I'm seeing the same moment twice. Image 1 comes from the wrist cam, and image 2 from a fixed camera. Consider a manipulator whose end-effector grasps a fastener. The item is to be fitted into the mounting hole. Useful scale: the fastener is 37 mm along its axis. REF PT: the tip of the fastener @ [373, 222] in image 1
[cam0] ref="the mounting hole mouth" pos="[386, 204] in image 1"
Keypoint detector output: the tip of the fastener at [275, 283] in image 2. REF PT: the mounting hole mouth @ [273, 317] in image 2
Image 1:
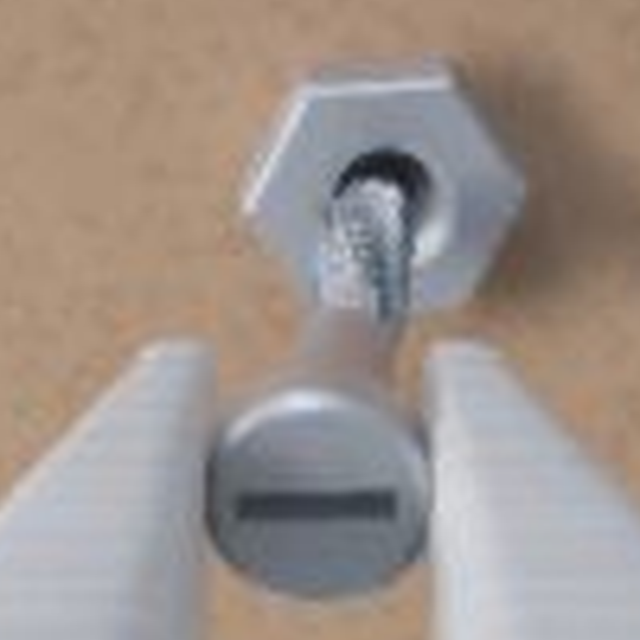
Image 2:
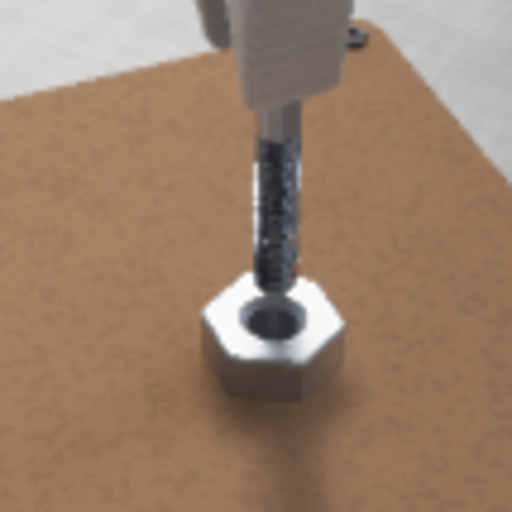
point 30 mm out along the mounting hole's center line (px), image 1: [402, 422]
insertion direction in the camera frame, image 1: [0.00, -0.30, 0.96]
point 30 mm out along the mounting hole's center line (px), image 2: [281, 96]
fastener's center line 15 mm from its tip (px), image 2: [277, 167]
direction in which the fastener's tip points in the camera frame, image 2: [-0.01, 0.87, 0.49]
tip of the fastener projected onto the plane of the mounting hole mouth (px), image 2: [274, 312]
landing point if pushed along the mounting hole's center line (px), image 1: [372, 197]
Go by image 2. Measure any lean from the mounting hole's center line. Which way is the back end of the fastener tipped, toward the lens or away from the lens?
Away from the lens
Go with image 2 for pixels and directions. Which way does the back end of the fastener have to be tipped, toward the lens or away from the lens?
Toward the lens
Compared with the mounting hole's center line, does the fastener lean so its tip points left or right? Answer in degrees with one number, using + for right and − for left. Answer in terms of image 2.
1
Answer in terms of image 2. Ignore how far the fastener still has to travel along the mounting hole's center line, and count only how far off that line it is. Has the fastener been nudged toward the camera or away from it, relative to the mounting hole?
Away from it
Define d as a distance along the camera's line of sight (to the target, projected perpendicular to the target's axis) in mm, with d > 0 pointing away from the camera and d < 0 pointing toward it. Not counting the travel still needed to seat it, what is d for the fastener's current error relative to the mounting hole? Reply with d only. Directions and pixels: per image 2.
0.9
